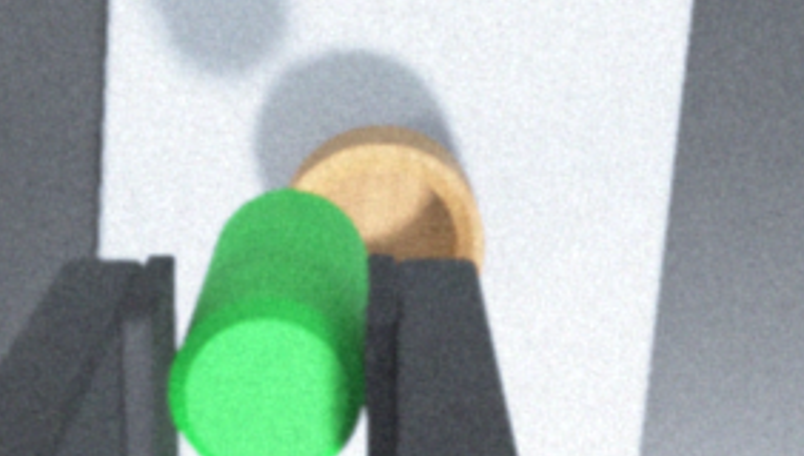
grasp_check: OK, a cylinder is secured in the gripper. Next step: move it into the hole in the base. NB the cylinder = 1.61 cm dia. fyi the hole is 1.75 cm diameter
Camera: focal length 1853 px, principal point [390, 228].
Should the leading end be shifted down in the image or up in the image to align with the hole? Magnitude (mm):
2 mm down
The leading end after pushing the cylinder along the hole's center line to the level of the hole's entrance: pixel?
[296, 226]
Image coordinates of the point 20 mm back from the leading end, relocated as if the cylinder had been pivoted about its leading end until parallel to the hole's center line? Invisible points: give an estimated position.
[281, 313]
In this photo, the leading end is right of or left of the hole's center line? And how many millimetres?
10 mm left
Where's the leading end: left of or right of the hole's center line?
left
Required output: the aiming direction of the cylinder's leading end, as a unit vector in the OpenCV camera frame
[-0.01, -0.23, 0.97]
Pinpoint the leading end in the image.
[290, 260]
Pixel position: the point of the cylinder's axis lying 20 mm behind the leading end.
[281, 313]
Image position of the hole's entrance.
[381, 247]
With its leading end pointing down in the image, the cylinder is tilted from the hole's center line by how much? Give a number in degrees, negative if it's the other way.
0
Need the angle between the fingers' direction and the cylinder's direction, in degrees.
0
